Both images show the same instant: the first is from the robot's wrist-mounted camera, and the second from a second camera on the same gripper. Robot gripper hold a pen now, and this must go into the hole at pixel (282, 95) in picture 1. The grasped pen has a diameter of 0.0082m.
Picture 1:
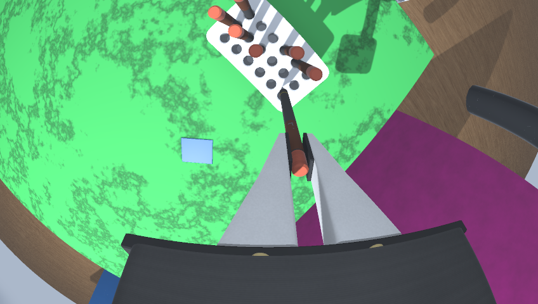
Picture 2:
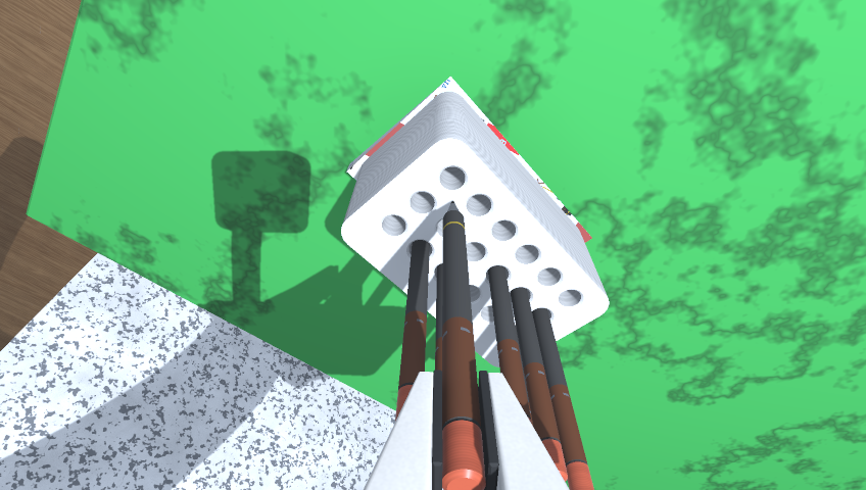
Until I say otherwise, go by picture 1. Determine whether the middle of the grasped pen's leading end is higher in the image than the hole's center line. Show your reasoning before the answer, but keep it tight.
Leading end at (282, 87), hole at (282, 95)
Gap along the axis ≈ 1.1 mm
Pushed straight in, it lands at (282, 86)
Its miss has a component of 8.8 px toward the top of the picture
Scale that way ≈ 0.93 px/mm
Offset = 8.8 / 0.93 = 9.5 mm
Final answer: yes
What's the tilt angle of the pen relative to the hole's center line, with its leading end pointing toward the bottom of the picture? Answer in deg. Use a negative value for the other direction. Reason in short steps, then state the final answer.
Leading end at (282, 87)
50 mm back along its center line: (286, 104)
If it were straight, that would be at (286, 98)
The difference has a component of 5.9 px toward the bottom of the picture
At about 1.19 px/mm, that's 5.9 / 1.19 = 5.0 mm
Its tail end leans asin(5.0 / 50) = 6° that way, so its leading end points toward the top of the picture
Final answer: -6
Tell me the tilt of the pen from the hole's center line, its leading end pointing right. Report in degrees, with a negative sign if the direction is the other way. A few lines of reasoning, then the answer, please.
Leading end at (282, 87)
50 mm back along its center line: (286, 104)
If it were straight, that would be at (286, 98)
The difference has a component of 0.2 px right
At about 1.24 px/mm, that's 0.2 / 1.24 = 0.2 mm
Its tail end leans asin(0.2 / 50) = 0° that way
Final answer: 0
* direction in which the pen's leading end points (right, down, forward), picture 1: [-0.01, -0.56, 0.83]
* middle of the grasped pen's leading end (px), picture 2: (452, 201)
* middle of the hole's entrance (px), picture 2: (452, 179)
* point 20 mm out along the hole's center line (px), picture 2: (453, 203)
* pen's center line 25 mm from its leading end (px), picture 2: (453, 227)
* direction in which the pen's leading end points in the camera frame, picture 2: [0.03, -0.48, 0.88]
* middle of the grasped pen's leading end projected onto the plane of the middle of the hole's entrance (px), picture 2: (452, 200)
